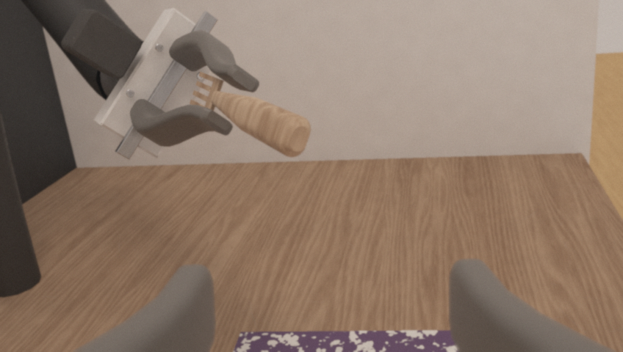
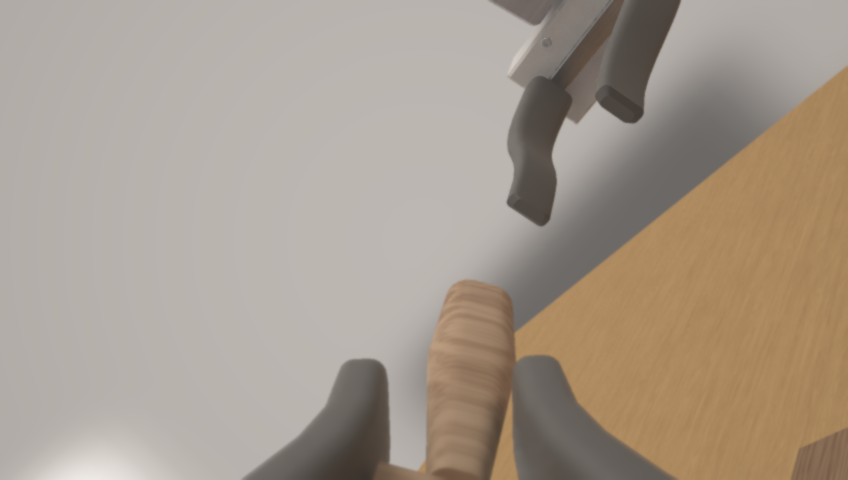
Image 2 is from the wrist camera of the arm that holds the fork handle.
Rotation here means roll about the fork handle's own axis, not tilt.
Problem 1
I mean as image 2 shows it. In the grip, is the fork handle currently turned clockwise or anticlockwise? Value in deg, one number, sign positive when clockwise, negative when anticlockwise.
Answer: +15
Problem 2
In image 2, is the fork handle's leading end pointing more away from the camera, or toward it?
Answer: away
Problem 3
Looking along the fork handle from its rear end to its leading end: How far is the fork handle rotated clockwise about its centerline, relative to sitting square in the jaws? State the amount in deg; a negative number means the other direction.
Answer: +15
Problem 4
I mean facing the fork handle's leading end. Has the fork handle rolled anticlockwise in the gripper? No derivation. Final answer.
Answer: yes
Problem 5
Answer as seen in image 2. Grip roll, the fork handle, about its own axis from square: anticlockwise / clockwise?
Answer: clockwise
